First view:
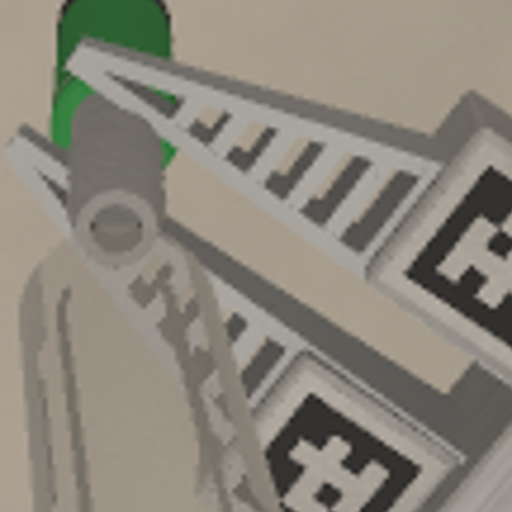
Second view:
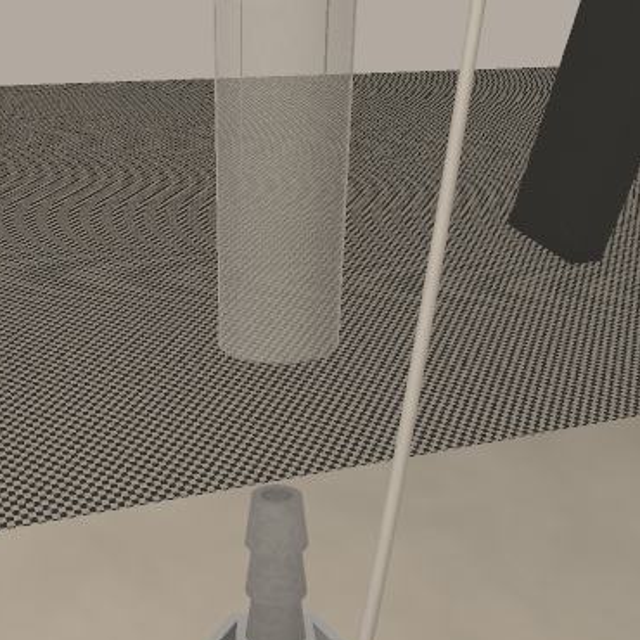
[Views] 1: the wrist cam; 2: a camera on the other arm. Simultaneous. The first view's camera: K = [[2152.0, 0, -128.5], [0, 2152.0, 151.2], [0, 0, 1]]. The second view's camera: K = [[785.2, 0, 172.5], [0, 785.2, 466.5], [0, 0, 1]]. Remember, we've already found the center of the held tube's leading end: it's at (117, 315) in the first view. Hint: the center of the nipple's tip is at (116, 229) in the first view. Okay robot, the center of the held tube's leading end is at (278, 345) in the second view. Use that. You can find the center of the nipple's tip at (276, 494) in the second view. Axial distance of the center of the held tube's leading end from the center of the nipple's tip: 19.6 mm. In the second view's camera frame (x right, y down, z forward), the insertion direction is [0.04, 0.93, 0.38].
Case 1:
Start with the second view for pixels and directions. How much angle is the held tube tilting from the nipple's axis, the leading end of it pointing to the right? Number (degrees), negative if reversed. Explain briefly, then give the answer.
Leading end at (278, 345)
30 mm back along its center line: (283, 63)
If it were straight, that would be at (280, 64)
The difference has a component of 2.6 px to the right
At about 9.73 px/mm, that's 2.6 / 9.73 = 0.3 mm
Its rear end leans asin(0.3 / 30) = 1° that way, so its leading end points to the left
So: -1
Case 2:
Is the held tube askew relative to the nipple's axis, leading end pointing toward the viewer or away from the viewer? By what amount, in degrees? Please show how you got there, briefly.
If it were straight, the held tube would be seen about 76° from end-on
It's seen about 72° from end-on
Its rear end leans 76 - 72 = 4° toward the viewer, so its leading end points away from the viewer
So: Away, 4°
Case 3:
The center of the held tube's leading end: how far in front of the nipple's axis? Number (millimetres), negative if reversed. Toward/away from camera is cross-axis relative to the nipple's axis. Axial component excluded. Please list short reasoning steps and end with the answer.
The second view: leading end at (278, 345), nipple at (276, 494)
The first view: leading end at (117, 315), nipple at (116, 229)
Let g be the gap along the axis, d the offset away from the second view's camera, and s the offset to the right in the second view
s ≈ 0.0 mm
In the second view it looks 17.9 mm out along the axis: 0.91 g + 0.41 d = 17.9
In the first view it looks 0.0 mm across the axis (right is positive): -0.8 d + 0.6 s = 0.0
Solving: g = 19.7 mm, d = 0.0 mm
So: 0.0
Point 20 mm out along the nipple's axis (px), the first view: (117, 318)
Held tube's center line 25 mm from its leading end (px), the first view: (148, 478)
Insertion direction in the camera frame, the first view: [0.10, -0.28, 0.95]
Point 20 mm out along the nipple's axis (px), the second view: (278, 342)
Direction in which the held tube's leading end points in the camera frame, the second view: [0.04, 0.89, 0.45]
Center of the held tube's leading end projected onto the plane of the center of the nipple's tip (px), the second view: (276, 494)
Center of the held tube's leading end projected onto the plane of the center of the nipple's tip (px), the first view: (116, 229)
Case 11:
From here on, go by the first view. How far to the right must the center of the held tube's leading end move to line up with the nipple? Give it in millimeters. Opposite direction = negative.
0.0
